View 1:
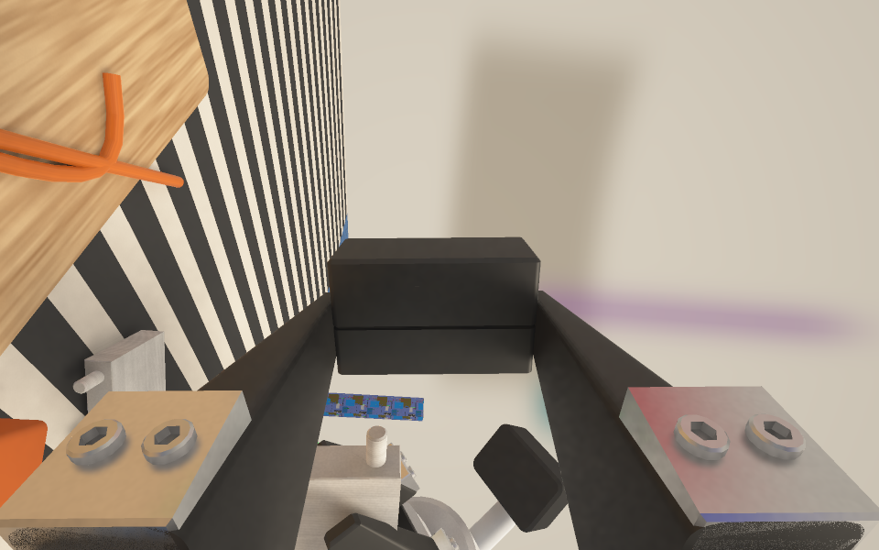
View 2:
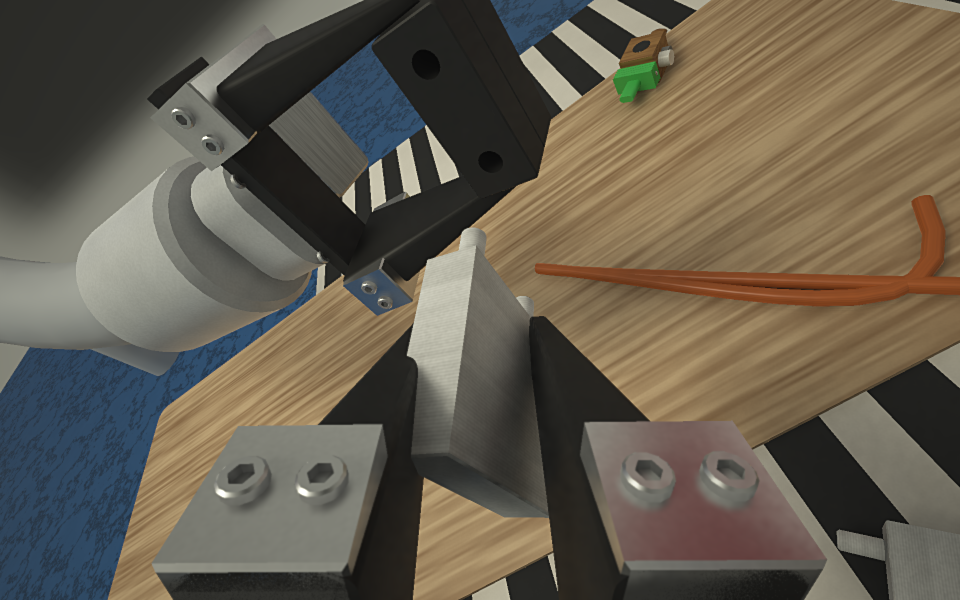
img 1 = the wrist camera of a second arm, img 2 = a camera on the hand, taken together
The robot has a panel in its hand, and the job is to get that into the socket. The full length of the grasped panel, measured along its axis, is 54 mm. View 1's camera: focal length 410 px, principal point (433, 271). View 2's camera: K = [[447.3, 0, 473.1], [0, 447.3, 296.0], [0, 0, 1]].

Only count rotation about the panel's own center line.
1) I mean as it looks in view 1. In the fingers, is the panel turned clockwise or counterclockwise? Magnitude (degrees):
clockwise, 28°
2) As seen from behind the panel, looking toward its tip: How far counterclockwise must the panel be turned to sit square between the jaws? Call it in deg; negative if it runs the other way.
-28
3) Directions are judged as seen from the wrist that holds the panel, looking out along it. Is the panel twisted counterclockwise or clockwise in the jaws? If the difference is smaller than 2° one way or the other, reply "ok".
counterclockwise
